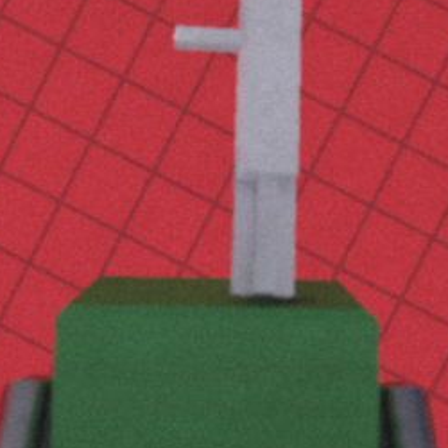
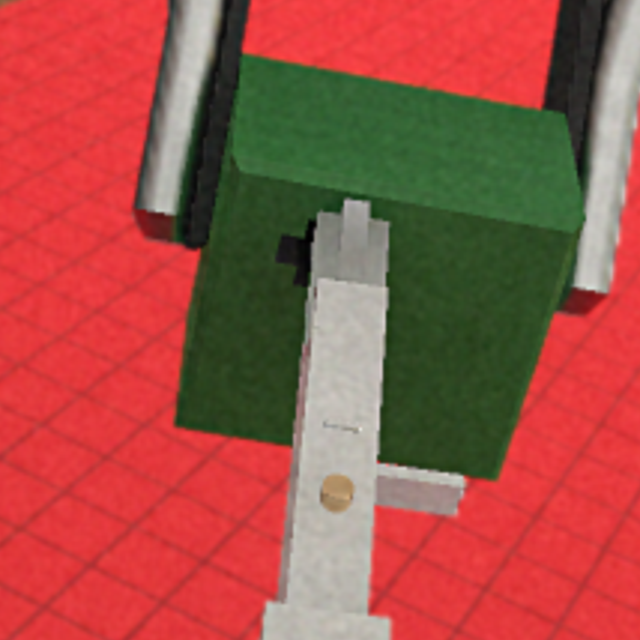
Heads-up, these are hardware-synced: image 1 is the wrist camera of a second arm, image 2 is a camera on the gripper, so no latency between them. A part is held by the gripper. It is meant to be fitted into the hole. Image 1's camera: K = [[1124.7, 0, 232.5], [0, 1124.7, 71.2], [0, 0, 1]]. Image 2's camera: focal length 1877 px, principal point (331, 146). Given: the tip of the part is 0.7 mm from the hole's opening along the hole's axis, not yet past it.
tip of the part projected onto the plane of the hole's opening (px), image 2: (352, 219)
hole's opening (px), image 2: (317, 255)

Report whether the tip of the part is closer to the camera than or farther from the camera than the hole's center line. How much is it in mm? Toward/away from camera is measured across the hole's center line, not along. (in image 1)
4 mm closer

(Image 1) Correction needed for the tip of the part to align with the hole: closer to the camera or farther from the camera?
farther
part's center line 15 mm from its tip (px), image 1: (266, 119)
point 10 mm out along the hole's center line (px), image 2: (315, 338)

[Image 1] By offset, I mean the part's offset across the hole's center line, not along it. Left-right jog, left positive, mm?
-2 mm
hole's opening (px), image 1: (281, 299)
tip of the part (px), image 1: (261, 296)

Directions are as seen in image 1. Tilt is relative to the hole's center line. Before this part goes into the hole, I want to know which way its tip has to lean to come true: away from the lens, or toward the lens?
Away from the lens

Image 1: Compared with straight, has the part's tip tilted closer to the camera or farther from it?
Closer to the camera.
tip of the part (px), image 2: (352, 224)

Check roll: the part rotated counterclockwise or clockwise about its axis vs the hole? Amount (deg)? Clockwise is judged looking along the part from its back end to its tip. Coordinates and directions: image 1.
3° counterclockwise

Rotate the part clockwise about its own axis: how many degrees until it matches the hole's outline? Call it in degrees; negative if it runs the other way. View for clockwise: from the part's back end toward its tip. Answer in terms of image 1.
3
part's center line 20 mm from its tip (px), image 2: (333, 450)
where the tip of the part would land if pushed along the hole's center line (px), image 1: (261, 304)
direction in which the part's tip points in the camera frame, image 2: [0.07, -0.68, 0.73]
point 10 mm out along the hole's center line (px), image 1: (282, 181)

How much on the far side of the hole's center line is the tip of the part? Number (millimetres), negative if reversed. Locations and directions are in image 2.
-3

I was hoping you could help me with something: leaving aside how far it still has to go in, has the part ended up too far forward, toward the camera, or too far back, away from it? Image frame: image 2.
forward

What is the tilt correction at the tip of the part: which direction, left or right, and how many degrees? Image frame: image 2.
Left, 3°
